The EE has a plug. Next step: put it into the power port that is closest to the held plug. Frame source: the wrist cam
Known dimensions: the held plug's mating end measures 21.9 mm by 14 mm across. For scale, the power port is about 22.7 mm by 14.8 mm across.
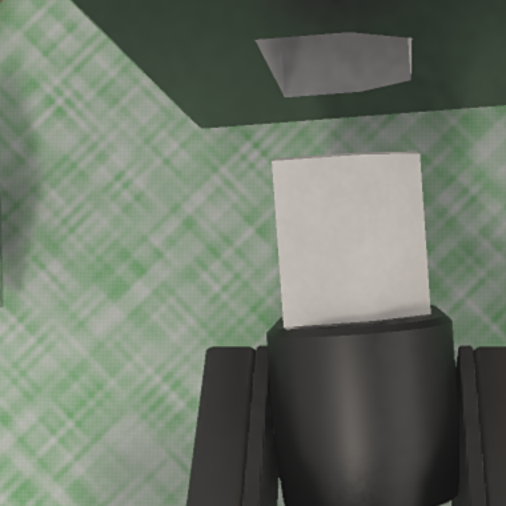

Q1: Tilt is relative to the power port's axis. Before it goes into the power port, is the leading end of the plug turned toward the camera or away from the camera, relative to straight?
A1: toward
